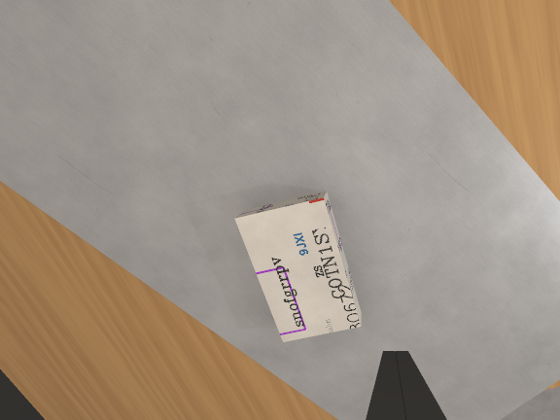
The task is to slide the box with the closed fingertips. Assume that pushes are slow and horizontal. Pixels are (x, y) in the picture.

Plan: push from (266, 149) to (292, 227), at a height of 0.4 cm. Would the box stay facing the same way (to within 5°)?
Yes
